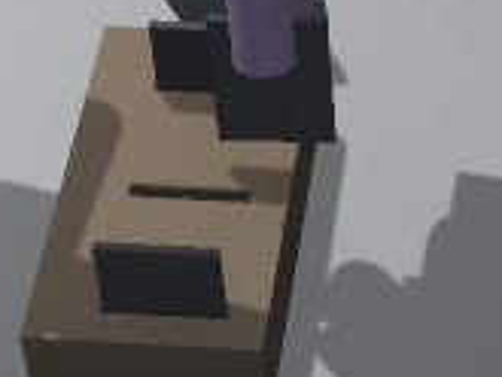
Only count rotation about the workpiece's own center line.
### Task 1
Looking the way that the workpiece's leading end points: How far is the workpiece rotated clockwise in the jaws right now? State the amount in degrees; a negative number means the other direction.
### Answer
-6

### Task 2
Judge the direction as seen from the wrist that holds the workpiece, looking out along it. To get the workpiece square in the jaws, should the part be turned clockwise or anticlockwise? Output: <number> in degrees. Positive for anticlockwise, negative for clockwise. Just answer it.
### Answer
-6

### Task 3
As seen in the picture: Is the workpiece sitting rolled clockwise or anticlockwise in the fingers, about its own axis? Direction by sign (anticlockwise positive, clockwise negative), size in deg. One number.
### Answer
6
